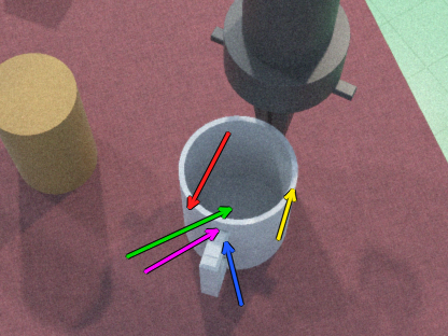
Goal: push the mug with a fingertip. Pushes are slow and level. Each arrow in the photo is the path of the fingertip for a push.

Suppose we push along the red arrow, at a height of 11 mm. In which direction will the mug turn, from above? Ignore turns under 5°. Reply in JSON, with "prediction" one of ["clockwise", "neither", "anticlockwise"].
{"prediction": "anticlockwise"}
